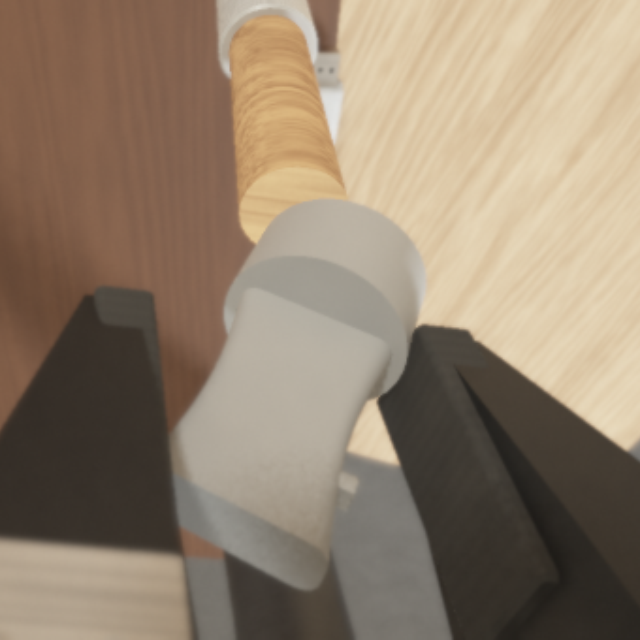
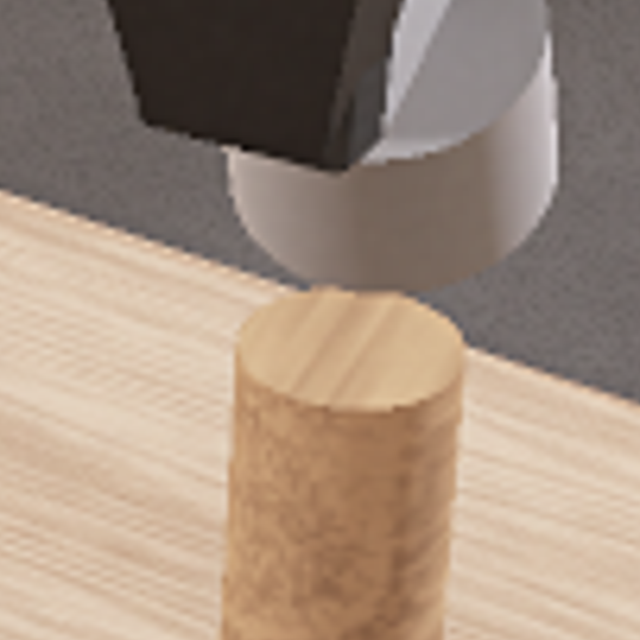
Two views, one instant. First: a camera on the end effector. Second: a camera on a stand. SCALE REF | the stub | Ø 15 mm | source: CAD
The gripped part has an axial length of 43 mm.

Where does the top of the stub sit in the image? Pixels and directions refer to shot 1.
x=293, y=212
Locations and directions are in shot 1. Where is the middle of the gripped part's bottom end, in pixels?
x=338, y=270
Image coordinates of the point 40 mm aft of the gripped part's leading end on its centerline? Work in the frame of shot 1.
x=236, y=502
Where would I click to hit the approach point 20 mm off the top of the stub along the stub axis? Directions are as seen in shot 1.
x=309, y=308
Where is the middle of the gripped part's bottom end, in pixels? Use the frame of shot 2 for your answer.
x=394, y=171
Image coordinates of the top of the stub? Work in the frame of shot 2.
x=351, y=347
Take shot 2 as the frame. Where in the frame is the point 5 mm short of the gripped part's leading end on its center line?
x=388, y=122
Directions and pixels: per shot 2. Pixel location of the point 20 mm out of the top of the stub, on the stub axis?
x=369, y=83
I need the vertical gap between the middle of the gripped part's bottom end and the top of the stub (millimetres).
11 mm
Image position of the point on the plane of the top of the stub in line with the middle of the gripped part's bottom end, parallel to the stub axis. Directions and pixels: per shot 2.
x=383, y=313
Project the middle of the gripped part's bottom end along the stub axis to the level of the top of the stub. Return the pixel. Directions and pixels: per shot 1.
x=328, y=220
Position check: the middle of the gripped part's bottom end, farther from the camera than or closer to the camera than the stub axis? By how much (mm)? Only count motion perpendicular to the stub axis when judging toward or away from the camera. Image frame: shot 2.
Farther, 5 mm
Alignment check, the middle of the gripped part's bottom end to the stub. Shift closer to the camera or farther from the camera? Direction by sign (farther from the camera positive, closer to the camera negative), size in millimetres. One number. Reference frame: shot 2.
-5
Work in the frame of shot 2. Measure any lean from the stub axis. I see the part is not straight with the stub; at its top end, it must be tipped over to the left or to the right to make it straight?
It must be tipped to the right.
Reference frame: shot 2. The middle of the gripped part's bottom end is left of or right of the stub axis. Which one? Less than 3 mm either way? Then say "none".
none
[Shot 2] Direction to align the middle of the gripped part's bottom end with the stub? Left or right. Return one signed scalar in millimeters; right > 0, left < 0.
-2
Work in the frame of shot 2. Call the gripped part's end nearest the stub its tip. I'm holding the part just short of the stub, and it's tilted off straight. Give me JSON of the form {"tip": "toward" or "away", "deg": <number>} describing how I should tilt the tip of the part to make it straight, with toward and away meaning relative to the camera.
{"tip": "toward", "deg": 20}
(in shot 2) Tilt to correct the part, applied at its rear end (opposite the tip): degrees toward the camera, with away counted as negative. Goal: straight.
-20°
